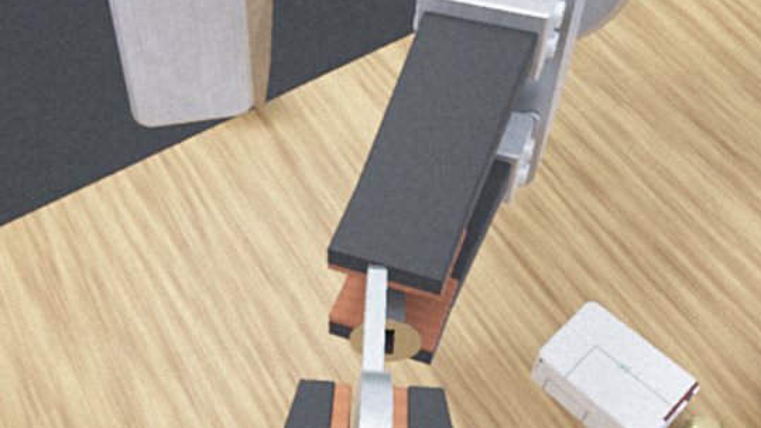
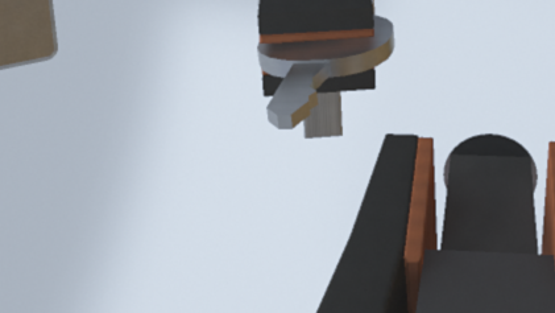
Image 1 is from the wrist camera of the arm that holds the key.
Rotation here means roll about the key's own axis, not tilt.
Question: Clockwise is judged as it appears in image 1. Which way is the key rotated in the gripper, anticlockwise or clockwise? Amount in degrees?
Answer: 4° clockwise
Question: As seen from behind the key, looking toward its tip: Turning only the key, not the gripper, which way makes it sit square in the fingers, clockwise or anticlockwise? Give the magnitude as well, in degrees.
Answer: 4° anticlockwise
